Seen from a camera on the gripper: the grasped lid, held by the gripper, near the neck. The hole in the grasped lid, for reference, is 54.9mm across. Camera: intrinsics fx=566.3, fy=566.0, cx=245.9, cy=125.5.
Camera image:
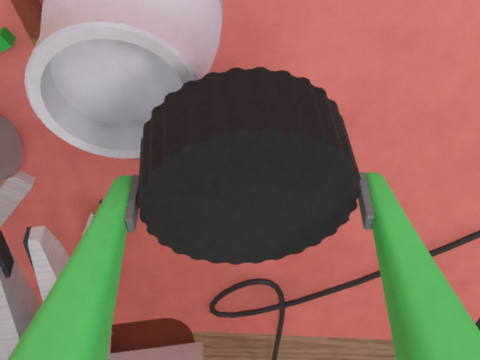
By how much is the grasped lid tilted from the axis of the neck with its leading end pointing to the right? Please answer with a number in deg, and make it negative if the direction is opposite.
-6
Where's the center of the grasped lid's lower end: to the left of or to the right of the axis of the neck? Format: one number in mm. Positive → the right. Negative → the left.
39.7
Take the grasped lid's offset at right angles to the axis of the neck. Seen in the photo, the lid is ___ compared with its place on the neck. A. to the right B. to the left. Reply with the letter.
A
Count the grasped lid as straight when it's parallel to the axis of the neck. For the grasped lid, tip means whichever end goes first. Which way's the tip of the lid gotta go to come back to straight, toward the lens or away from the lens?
Away
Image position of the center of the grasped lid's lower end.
(243,144)
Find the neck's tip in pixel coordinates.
(114,99)
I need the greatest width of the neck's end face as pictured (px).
174 px
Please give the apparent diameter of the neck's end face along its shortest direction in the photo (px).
127 px
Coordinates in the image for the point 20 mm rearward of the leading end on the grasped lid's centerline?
(250,200)
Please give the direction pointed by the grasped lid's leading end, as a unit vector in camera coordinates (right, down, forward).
[-0.09, -0.71, 0.69]
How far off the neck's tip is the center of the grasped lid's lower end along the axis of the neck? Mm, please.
17.2 mm
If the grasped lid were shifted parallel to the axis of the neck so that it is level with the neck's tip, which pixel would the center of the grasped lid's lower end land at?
(243,106)
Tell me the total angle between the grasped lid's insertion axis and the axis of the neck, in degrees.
6°
